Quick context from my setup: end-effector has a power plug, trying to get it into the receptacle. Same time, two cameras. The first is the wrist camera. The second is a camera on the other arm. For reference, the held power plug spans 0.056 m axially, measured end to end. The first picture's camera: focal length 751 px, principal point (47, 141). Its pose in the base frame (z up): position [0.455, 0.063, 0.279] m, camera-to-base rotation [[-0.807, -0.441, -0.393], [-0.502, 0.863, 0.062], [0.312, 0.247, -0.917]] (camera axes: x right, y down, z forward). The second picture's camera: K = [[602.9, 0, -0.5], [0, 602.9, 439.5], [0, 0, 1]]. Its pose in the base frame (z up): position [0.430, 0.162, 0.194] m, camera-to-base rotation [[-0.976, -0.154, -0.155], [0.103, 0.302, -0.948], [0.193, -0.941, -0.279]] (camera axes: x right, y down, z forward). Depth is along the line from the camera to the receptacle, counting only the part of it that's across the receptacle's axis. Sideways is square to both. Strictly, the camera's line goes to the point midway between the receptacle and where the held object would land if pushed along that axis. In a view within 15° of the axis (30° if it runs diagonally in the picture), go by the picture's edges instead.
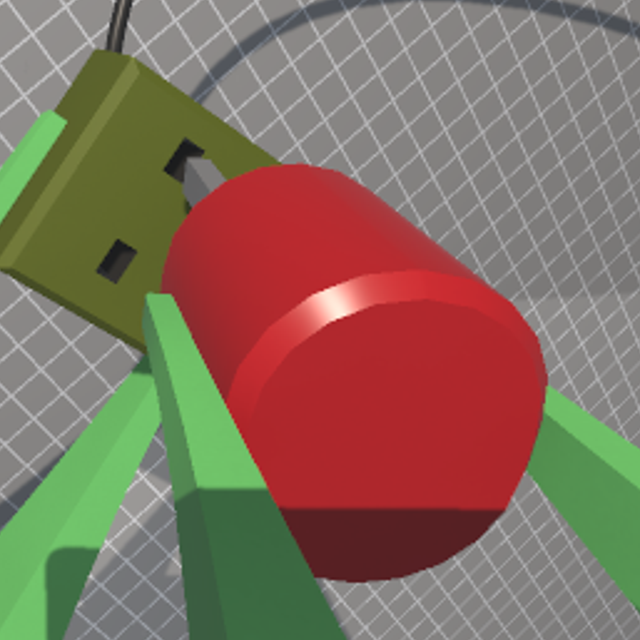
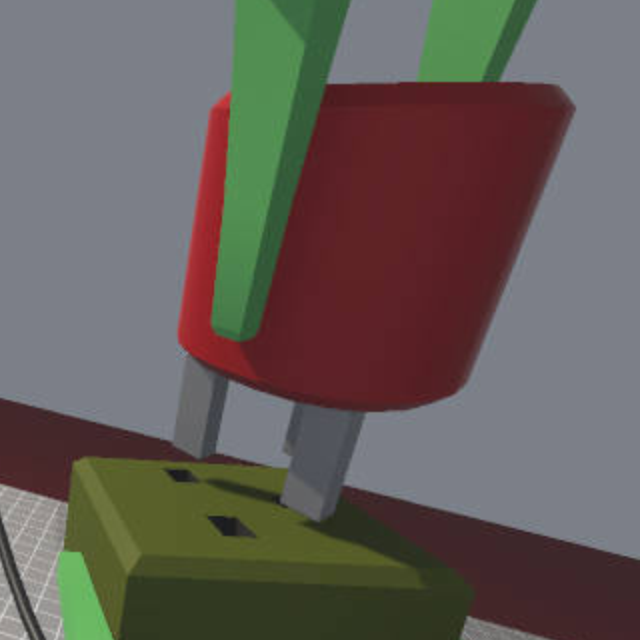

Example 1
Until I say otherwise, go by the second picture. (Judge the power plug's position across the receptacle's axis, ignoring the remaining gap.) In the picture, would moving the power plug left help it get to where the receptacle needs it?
Yes
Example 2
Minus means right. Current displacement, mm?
-2 mm
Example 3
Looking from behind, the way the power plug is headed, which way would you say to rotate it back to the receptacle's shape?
Clockwise.
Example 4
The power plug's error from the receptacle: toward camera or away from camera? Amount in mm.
Away from camera, 7 mm.
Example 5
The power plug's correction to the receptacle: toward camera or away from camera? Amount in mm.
Toward camera, 7 mm.
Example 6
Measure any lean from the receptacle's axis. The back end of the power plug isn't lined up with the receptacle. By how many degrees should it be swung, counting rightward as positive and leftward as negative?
-2°
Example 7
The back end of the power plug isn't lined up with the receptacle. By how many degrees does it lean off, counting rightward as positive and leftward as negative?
+2°
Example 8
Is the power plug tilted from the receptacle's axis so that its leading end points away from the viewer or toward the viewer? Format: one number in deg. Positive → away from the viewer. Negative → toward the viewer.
12
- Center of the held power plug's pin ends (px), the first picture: (239, 234)
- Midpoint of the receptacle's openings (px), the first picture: (189, 236)
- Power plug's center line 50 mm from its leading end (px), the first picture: (363, 413)
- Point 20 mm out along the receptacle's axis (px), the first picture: (239, 274)
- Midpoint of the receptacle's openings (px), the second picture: (259, 501)
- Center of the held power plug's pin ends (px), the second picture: (279, 463)
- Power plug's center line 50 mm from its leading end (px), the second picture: (362, 143)
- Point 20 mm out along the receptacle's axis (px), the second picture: (283, 383)
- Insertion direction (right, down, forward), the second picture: [-0.07, 0.96, 0.28]
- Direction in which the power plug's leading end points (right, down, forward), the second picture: [-0.01, 0.88, 0.47]
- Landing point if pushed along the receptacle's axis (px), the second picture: (273, 491)
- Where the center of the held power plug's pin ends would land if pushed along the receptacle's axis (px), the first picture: (226, 226)
